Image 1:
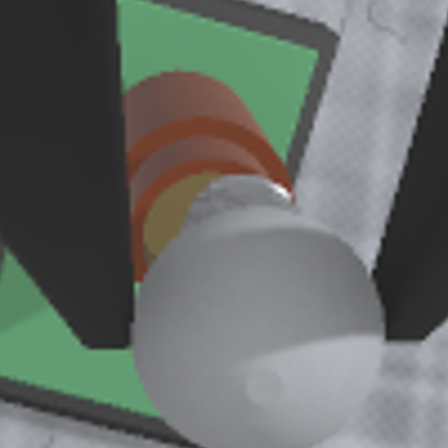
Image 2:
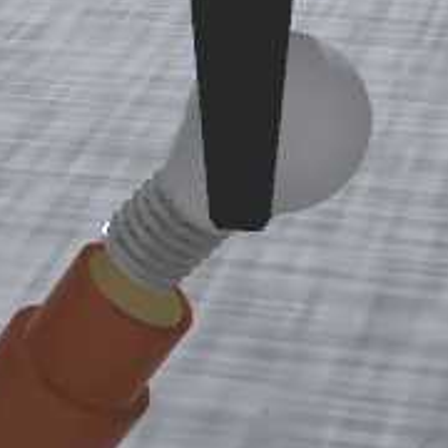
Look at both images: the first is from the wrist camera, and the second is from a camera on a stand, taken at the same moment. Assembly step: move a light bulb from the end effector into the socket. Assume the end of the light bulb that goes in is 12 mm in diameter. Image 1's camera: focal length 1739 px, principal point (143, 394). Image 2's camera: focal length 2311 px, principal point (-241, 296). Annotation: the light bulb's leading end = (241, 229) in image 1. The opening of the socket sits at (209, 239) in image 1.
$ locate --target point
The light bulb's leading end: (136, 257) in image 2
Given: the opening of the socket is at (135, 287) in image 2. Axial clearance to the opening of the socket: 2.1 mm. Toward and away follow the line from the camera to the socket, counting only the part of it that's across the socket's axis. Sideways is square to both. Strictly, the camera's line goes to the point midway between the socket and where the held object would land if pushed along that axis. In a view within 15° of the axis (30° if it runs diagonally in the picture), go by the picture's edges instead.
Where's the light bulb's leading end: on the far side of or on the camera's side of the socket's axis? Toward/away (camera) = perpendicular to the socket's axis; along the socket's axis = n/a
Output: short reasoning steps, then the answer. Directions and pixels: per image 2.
Image 2: leading end at (136, 257), socket at (135, 287)
Image 1: leading end at (241, 229), socket at (209, 239)
Let g be the gap along the axis, d the offset away from image 2's camera, and s the offset to the right in image 2
s ≈ -2.1 mm
In image 2 it looks 3.1 mm out along the axis: 0.89 g + 0.47 d = 3.1
In image 1 it looks 3.3 mm across the axis (right is positive): 0.84 d - 0.54 s = 3.3
Solving: g = 2.1 mm, d = 2.6 mm
Answer: far side
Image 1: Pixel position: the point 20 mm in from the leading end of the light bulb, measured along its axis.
(253, 309)
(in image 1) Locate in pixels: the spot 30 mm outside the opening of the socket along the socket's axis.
(235, 318)
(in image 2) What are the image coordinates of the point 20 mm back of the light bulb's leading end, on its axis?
(246, 152)
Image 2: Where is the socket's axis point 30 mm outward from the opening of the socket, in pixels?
(274, 103)
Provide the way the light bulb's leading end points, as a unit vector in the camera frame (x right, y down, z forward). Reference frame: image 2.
[-0.55, 0.62, 0.56]
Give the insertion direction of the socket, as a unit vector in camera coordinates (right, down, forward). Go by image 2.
[-0.44, 0.71, 0.55]
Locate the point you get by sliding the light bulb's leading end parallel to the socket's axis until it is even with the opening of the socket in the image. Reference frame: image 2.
(127, 270)
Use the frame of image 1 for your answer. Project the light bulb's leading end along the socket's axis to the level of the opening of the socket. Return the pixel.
(239, 225)
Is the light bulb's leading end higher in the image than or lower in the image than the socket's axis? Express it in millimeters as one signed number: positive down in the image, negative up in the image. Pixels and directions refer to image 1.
-1.4
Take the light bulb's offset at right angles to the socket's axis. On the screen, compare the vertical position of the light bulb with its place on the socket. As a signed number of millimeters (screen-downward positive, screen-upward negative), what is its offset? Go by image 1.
-1.4 mm
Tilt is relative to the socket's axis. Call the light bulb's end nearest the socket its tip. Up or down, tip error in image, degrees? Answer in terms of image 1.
Up 8°
